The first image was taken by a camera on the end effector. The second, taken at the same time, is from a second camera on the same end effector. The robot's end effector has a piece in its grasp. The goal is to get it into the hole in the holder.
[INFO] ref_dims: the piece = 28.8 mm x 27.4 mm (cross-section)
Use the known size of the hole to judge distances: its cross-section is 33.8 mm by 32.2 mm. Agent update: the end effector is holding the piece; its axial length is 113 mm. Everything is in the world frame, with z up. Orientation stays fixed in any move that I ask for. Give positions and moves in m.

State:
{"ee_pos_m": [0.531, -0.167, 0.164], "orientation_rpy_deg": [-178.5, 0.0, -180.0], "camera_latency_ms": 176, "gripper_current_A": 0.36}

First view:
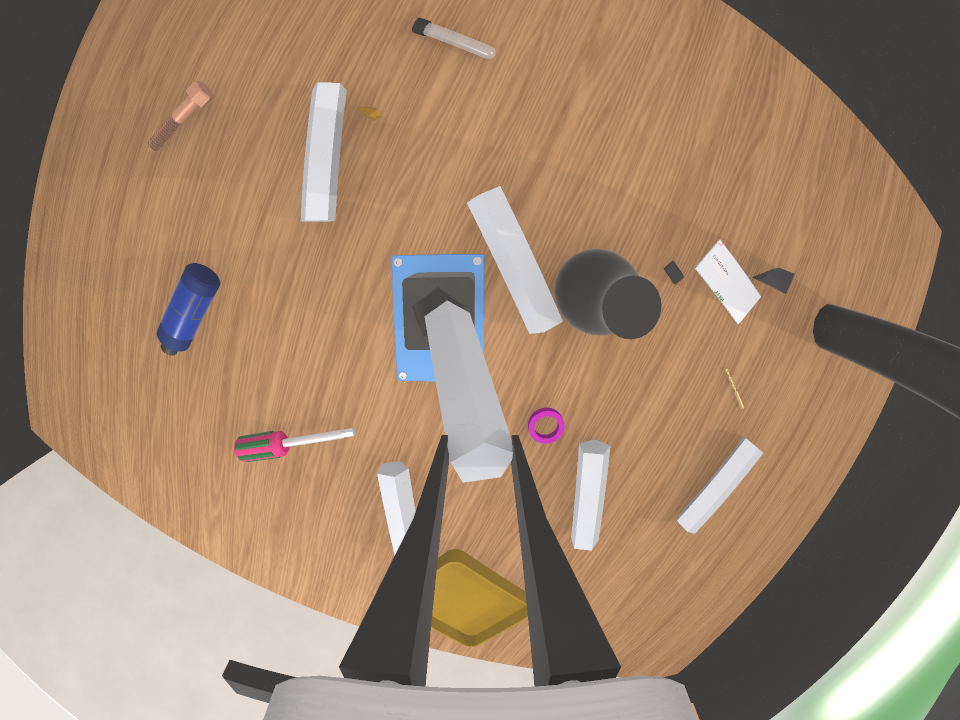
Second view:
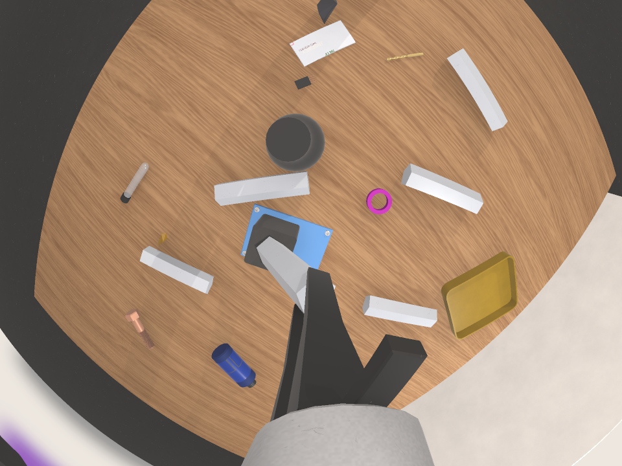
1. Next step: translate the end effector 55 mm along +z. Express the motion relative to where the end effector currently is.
[0.000, 0.000, 0.055]
